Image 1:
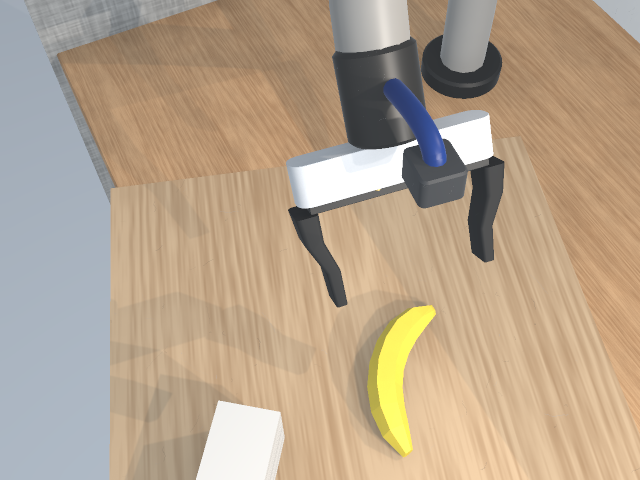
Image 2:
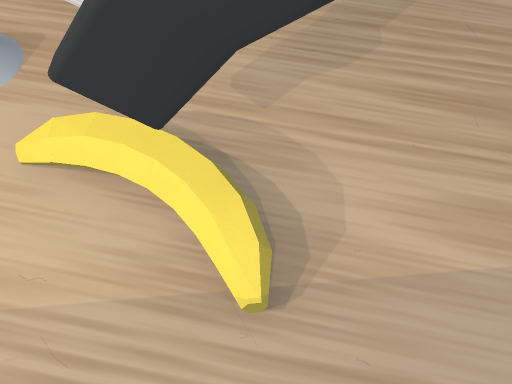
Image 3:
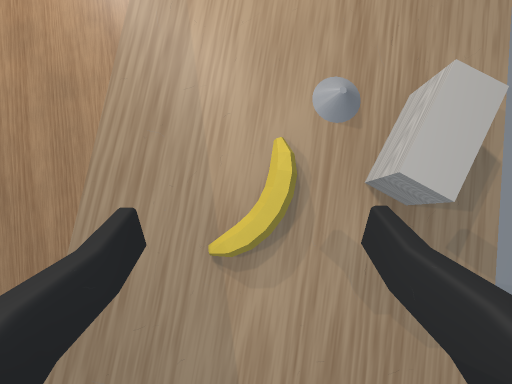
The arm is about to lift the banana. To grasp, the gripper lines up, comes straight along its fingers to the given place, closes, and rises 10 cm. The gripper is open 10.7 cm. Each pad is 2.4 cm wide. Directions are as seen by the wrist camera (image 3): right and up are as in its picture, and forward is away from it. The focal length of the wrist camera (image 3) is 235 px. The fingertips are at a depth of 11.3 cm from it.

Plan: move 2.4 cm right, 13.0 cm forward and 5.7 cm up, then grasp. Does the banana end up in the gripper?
Yes
